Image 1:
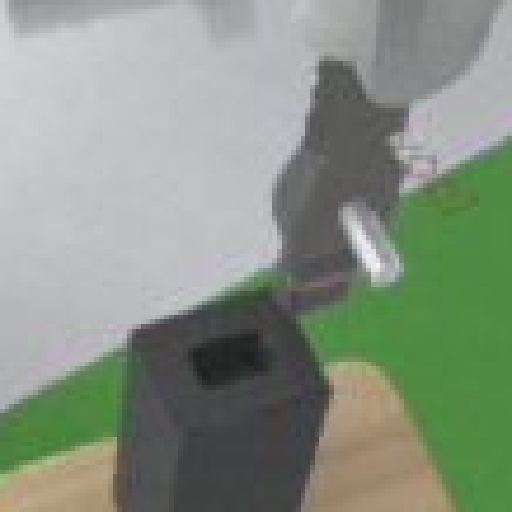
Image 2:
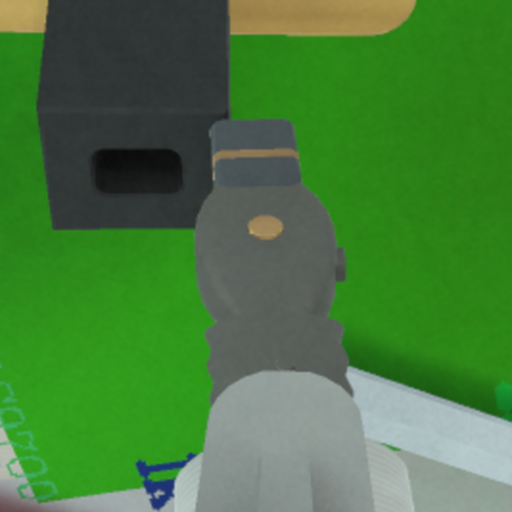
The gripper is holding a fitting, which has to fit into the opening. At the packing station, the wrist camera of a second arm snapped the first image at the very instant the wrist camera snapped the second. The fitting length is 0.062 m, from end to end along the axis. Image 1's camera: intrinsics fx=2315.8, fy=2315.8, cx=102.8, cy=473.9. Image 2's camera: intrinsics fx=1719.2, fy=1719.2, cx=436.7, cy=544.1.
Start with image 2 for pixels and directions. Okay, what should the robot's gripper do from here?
Tilt the fitting's tail end 3 degrees left and 3 degrees farther from the camera, pivoting on its tip. Shift the fitting 10 mm left and 4 mm farther from the camera. Then guide it straight in.
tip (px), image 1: [310, 292]
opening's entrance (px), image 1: [231, 357]
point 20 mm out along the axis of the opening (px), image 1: [250, 253]
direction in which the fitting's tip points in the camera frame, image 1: [-0.07, 0.49, 0.87]
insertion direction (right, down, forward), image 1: [-0.04, 0.44, 0.90]
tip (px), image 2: [252, 140]
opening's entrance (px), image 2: [137, 173]
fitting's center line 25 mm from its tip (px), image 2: [273, 322]
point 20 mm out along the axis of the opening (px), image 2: [130, 325]
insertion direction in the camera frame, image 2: [-0.08, -0.76, 0.64]
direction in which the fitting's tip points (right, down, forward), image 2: [-0.14, -0.73, 0.67]
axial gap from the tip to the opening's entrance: 0 mm
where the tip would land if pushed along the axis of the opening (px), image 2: [252, 137]
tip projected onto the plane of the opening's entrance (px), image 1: [309, 294]

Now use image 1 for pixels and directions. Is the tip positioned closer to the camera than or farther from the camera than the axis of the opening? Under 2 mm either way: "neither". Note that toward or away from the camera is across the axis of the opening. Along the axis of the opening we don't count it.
farther
